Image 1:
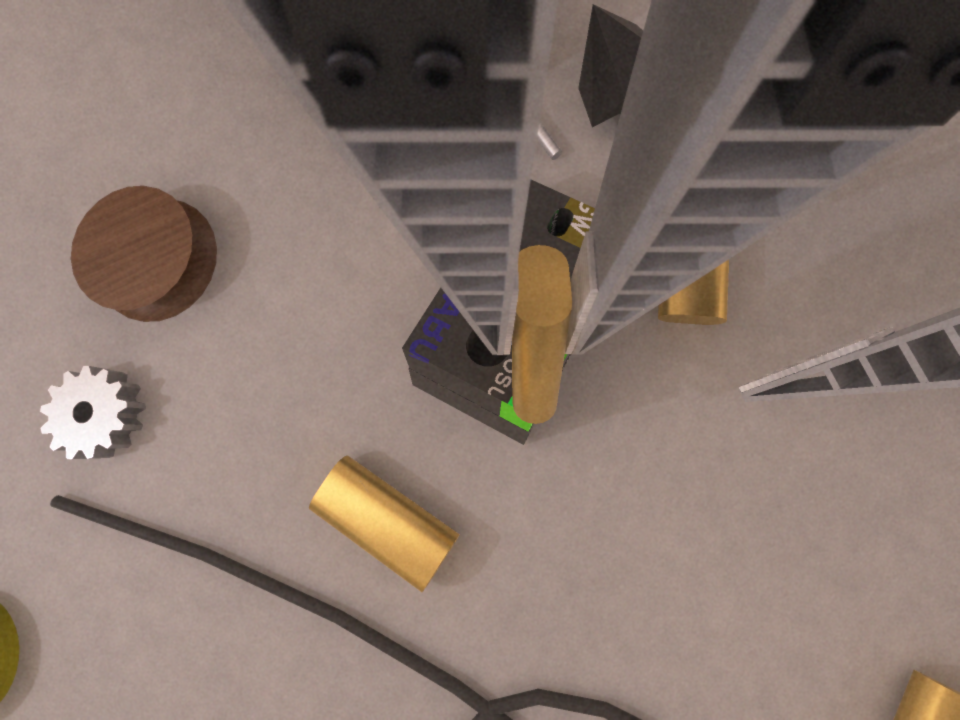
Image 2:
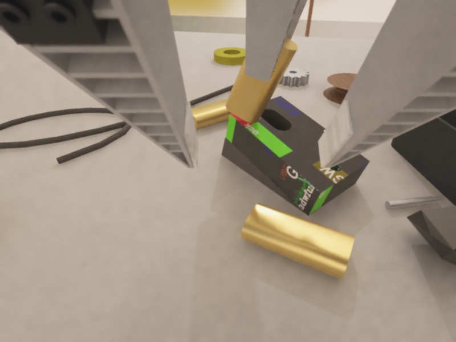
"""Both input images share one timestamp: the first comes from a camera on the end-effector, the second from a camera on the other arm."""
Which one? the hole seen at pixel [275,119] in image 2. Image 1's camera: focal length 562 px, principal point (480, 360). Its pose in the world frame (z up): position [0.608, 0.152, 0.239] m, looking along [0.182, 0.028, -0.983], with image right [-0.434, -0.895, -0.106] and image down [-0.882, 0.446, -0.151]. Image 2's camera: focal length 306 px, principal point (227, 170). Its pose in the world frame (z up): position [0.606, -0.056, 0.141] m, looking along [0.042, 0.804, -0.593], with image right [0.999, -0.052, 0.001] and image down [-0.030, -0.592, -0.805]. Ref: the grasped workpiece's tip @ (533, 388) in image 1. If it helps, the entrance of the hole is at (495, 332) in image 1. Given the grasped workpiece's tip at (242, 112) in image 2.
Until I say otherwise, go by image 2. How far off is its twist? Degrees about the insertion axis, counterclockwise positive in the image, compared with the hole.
+29

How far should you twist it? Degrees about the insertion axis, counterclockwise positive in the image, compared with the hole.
-29

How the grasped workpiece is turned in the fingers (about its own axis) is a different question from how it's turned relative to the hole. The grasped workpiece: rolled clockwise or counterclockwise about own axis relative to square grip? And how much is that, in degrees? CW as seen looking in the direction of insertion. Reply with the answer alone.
0°

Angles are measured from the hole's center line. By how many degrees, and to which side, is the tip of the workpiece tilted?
12° to the left

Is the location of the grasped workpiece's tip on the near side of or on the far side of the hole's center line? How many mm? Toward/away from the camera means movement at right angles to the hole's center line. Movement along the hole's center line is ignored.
near side, 8.5 mm

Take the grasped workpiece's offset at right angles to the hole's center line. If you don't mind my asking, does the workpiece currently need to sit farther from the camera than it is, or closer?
farther

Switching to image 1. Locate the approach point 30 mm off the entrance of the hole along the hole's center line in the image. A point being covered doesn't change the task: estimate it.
(497, 296)

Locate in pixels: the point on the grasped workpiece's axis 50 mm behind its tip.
(540, 300)

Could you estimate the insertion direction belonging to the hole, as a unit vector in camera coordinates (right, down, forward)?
[0.00, 0.34, 0.94]

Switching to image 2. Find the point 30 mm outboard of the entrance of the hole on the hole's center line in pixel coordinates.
(286, 83)

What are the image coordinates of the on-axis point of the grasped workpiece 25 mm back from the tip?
(256, 83)

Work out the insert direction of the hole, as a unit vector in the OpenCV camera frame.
[-0.14, 0.69, 0.71]

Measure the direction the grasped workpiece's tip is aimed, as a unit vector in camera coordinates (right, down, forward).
[-0.33, 0.63, 0.70]

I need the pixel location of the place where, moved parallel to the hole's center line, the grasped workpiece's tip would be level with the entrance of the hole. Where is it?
(241, 117)

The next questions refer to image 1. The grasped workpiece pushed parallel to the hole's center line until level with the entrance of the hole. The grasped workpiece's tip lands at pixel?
(532, 392)
